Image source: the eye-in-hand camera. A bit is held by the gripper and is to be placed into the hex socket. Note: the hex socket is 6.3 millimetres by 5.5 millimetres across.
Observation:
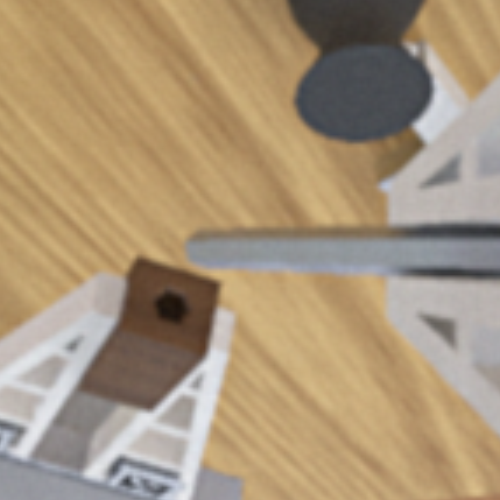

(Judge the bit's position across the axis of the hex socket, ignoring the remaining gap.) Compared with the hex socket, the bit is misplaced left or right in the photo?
Left
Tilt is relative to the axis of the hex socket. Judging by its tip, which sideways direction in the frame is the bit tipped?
Left
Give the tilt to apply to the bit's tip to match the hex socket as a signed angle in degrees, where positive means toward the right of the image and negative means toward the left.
+17°
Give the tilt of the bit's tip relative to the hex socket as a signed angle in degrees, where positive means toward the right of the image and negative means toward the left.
-17°
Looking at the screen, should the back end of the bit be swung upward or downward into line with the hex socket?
upward
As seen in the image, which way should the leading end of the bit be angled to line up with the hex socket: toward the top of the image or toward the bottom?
bottom
